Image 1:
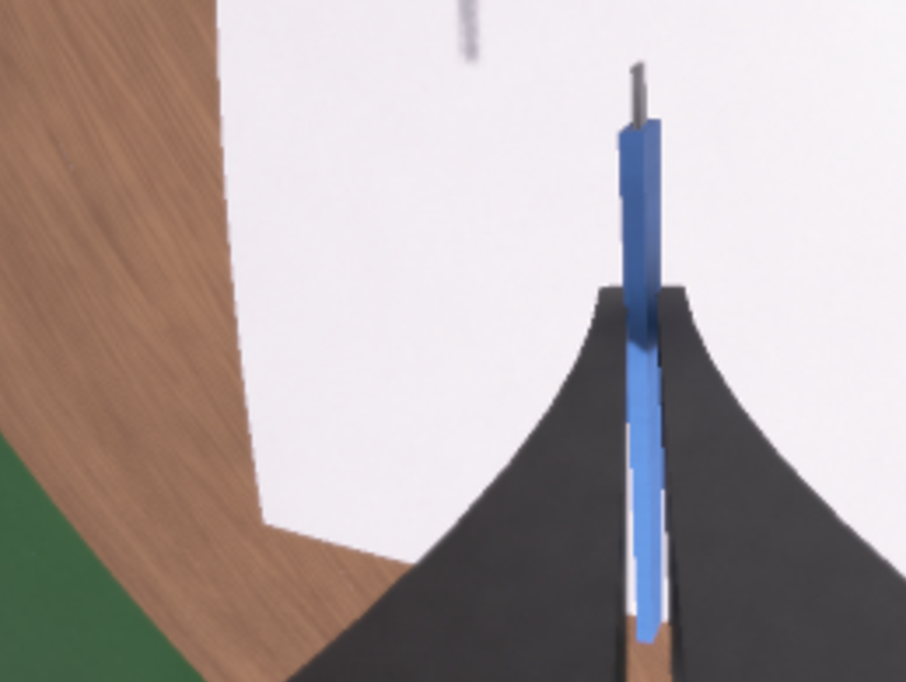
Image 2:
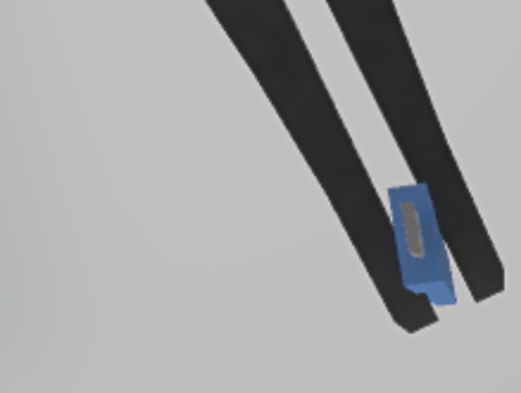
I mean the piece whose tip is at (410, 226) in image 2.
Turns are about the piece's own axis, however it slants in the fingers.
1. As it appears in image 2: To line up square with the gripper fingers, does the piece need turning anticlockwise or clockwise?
anticlockwise
